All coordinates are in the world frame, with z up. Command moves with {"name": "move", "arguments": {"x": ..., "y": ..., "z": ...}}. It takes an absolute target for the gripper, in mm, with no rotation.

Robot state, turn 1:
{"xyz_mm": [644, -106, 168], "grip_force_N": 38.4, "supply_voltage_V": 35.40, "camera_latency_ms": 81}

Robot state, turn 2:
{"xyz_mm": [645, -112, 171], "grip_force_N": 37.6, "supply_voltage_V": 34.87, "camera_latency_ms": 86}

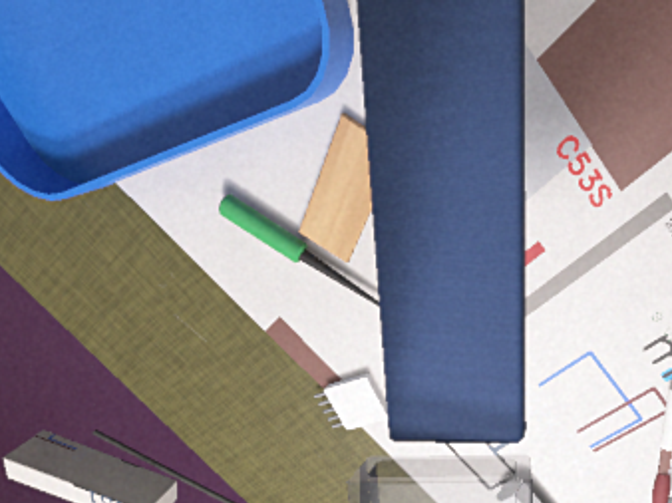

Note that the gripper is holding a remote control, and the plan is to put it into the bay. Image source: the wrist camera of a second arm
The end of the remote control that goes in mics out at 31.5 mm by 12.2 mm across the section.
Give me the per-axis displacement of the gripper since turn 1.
[1, -6, 3]
